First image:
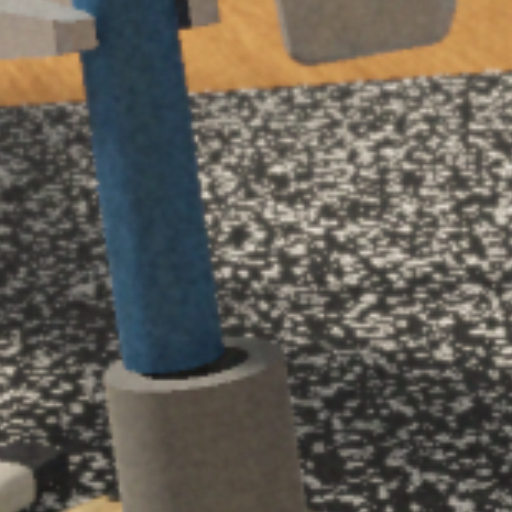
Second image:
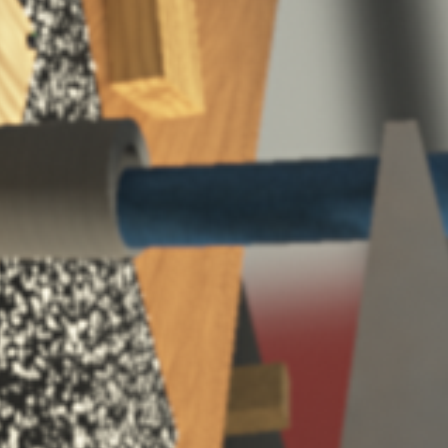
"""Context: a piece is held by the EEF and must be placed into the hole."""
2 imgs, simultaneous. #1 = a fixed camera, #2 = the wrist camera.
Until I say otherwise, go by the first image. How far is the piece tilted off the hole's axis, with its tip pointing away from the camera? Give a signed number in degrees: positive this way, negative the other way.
0

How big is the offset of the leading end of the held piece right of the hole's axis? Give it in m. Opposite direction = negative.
-0.0027

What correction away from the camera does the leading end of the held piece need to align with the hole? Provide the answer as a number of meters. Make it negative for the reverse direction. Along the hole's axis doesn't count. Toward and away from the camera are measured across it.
-0.0039

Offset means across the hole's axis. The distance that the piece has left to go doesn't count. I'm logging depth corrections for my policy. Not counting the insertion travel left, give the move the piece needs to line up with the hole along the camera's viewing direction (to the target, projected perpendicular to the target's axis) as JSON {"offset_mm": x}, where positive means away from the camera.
{"offset_mm": -3.9}

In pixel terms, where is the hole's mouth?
[193, 362]

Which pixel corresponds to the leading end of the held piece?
[173, 357]

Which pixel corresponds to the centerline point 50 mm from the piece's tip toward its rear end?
[125, 15]

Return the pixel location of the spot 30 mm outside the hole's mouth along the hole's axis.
[164, 155]

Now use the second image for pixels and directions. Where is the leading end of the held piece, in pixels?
[129, 207]

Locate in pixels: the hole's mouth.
[132, 187]

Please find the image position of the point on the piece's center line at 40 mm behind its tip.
[350, 198]

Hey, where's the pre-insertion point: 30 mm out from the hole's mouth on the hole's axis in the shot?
[293, 180]

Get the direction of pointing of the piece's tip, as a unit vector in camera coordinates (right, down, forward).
[-1.00, 0.06, 0.04]

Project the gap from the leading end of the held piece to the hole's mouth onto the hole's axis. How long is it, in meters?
0.0001 m

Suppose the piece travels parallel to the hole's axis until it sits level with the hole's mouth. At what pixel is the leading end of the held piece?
[128, 207]

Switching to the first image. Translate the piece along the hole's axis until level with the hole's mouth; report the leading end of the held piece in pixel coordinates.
[174, 358]

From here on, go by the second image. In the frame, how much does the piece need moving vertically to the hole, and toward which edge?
3.7 mm, toward the top edge

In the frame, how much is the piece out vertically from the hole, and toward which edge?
3.7 mm, toward the bottom edge
